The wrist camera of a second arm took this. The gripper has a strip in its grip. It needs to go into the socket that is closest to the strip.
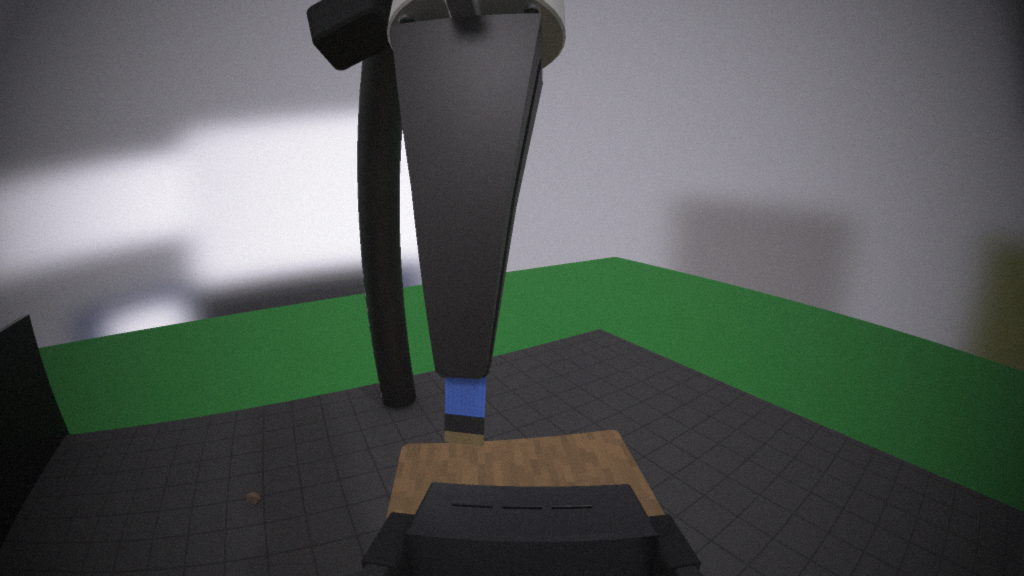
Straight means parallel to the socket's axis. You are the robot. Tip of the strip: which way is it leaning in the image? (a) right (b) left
b
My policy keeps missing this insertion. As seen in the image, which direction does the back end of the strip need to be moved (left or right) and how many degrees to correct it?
Left, 2 degrees
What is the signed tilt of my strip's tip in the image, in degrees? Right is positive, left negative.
-2°
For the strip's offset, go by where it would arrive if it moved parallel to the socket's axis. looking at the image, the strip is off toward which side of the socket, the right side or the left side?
the left side
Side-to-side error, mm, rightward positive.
-2 mm
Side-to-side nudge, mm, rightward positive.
2 mm
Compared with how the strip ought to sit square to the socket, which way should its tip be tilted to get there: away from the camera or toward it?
Toward it
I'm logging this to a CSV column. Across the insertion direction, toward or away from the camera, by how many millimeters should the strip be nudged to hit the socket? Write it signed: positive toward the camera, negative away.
-2
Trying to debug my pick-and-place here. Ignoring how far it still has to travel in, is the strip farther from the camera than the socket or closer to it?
Closer
